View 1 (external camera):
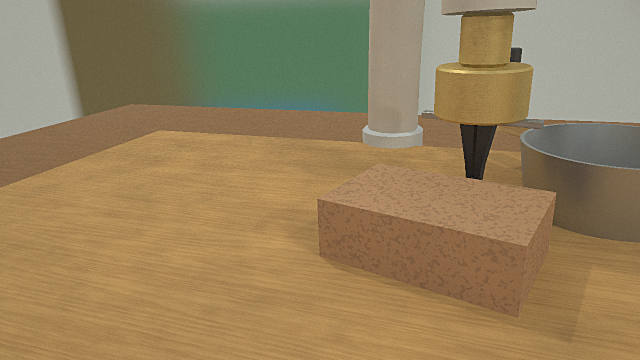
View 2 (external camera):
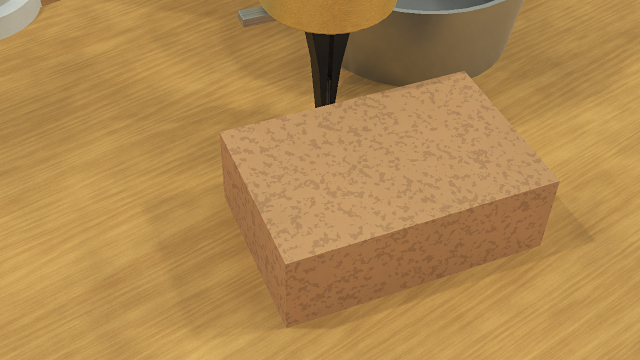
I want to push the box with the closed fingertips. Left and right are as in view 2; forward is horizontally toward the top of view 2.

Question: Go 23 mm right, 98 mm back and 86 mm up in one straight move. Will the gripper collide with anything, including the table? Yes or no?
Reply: Yes
